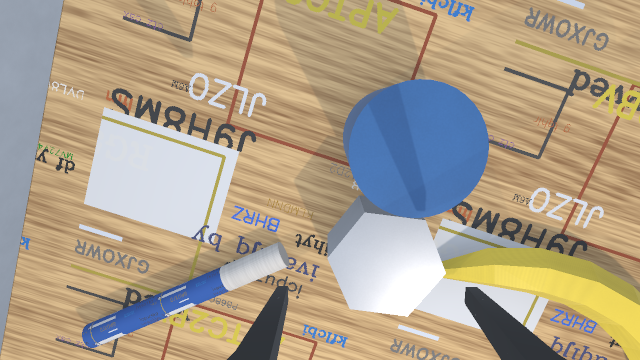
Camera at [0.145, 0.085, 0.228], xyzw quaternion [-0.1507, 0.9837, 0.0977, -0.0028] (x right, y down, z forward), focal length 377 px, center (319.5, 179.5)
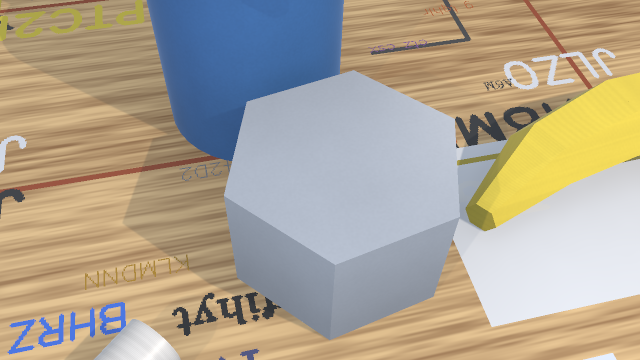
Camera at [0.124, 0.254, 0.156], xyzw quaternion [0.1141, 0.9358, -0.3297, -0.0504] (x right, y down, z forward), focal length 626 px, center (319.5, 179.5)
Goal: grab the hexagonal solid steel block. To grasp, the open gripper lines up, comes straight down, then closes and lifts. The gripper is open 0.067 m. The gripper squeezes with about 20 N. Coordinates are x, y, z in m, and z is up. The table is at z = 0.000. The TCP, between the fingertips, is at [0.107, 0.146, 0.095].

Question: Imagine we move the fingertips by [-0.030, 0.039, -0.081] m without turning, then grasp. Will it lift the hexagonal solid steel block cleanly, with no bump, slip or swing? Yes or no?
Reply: No

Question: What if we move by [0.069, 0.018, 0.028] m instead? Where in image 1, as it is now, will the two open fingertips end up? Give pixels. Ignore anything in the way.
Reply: [51, 324] and [265, 325]

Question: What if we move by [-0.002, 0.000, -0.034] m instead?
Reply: [299, 259] and [443, 260]

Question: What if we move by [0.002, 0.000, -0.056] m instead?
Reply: [295, 240] and [423, 240]

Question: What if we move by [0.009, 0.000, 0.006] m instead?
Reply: [262, 293] and [446, 294]

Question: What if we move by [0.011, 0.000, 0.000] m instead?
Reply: [260, 285] and [438, 286]

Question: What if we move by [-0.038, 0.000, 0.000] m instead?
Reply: [383, 321] and [559, 323]

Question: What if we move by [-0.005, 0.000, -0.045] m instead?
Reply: [307, 252] and [442, 253]
